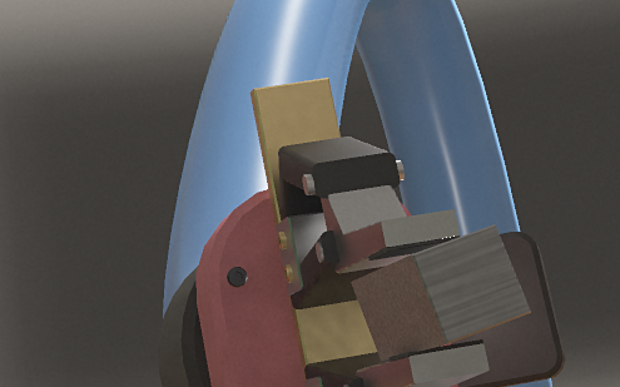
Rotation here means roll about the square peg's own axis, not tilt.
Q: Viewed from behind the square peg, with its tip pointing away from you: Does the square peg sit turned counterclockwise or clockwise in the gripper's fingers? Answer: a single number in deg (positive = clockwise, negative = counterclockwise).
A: 10
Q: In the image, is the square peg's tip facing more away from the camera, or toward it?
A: Toward
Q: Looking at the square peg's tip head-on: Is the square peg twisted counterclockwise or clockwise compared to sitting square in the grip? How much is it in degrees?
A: 10 deg counterclockwise
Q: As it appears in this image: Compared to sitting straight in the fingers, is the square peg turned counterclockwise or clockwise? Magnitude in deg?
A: 10 deg counterclockwise
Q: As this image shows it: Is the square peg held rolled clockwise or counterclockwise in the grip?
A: Counterclockwise
